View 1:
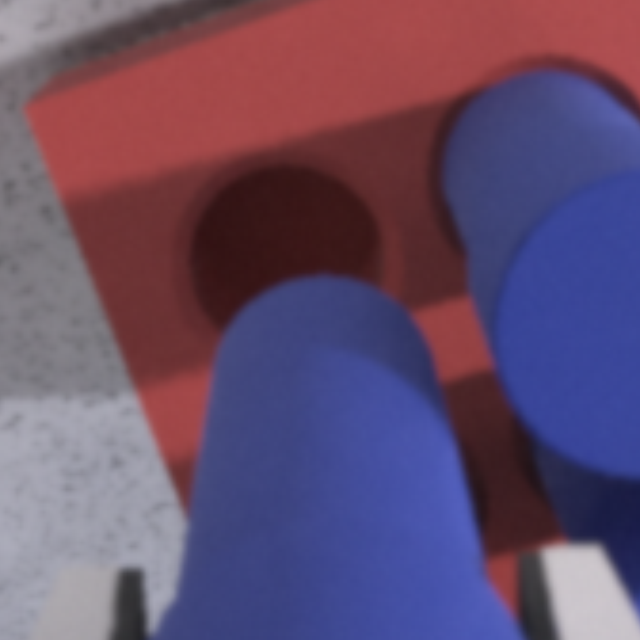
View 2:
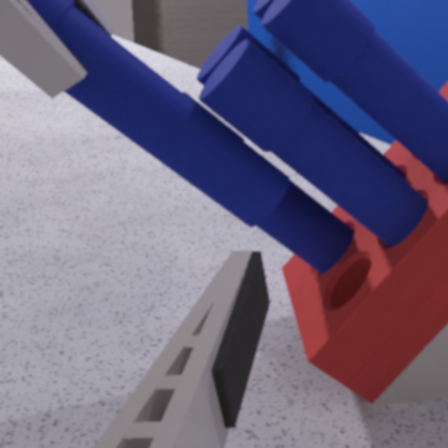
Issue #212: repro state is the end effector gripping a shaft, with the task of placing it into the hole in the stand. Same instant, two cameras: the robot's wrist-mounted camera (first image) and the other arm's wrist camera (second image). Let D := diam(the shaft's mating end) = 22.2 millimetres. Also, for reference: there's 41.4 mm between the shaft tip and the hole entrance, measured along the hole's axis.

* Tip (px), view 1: (324, 389)
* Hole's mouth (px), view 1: (287, 266)
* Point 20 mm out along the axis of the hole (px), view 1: (285, 301)
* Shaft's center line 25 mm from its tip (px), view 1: (327, 457)
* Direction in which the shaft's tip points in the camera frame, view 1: [-0.01, -0.33, 0.94]
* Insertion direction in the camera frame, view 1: [-0.01, -0.33, 0.94]
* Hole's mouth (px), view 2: (346, 280)
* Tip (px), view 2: (268, 201)
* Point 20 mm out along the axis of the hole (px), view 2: (305, 249)
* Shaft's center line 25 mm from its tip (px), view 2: (209, 156)
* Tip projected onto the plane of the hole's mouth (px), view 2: (355, 267)
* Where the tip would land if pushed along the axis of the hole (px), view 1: (321, 303)
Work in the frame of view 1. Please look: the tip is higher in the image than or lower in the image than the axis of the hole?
Lower
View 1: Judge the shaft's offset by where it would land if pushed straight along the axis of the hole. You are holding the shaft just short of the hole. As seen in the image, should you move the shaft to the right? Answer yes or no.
No
